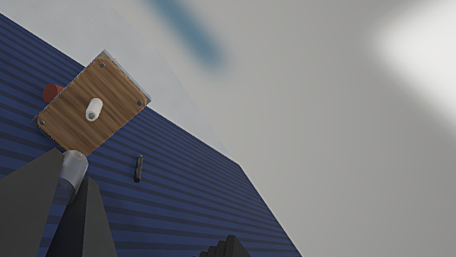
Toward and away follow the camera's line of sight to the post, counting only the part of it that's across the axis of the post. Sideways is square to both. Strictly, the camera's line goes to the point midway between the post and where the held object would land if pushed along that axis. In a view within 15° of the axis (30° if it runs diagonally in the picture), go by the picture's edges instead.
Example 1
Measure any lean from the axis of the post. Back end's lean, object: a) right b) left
b
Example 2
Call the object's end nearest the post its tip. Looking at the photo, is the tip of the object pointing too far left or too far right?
It's pointing too far right.
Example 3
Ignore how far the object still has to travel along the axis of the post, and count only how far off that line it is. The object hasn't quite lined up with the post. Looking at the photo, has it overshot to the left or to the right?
It has overshot to the right.
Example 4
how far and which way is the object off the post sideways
1.5 mm right
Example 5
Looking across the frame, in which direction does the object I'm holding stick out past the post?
To the right.
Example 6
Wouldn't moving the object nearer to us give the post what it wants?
No
